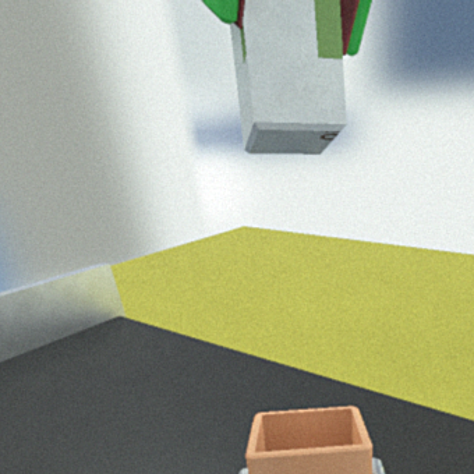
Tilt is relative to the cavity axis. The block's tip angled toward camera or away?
toward
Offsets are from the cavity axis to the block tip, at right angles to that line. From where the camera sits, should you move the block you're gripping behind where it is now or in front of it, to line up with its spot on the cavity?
In front
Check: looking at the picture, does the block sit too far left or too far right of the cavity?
Too far right
